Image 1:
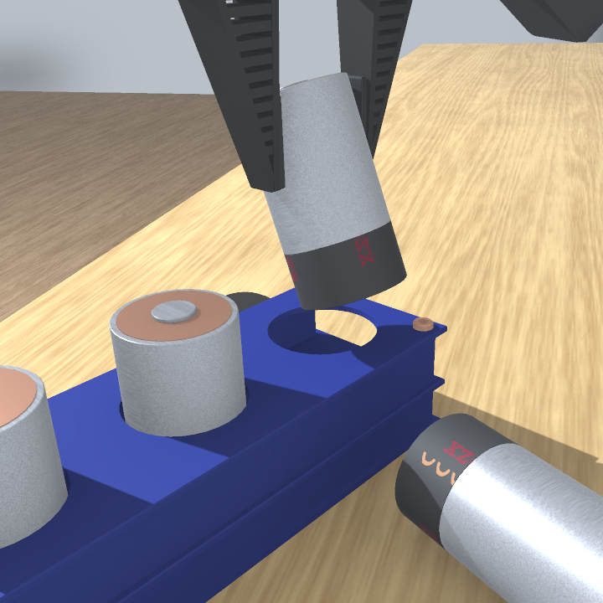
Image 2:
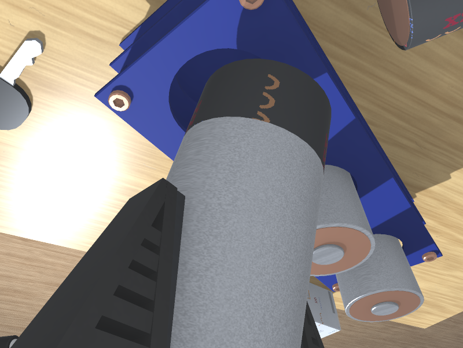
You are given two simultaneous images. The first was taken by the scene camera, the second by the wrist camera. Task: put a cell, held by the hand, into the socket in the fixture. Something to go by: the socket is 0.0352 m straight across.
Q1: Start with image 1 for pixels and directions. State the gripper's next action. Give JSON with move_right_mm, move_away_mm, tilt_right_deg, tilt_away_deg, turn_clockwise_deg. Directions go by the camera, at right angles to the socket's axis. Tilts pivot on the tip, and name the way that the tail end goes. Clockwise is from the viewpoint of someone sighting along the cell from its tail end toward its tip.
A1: {"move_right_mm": -10.1, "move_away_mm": 8.2, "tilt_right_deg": 16, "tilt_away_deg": -13, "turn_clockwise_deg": 0}
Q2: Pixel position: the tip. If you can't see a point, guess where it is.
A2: x=354, y=291
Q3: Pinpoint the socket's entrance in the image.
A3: x=322, y=327
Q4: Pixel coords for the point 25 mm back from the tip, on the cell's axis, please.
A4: x=329, y=211
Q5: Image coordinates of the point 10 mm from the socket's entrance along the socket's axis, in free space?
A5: x=321, y=299
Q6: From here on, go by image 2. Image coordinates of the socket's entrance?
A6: x=226, y=103
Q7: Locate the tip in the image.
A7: x=265, y=110
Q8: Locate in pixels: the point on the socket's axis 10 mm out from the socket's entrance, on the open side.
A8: x=226, y=122
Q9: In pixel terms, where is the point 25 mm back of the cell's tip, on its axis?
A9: x=242, y=193
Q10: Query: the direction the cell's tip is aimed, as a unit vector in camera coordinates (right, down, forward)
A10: [0.25, -0.82, 0.52]
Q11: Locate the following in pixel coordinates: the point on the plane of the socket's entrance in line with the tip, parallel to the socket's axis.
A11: x=260, y=78
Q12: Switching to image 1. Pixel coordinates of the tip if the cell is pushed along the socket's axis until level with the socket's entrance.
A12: x=354, y=339
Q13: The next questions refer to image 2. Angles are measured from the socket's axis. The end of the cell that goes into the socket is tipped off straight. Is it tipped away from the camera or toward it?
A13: toward
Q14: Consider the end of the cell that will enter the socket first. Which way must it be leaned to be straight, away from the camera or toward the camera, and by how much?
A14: Away from the camera, 12°
